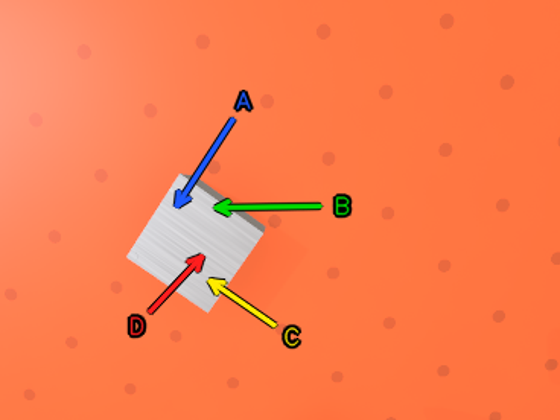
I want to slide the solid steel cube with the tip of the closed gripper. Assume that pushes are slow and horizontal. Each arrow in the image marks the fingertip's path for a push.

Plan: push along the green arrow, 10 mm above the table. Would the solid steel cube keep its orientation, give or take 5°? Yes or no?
No
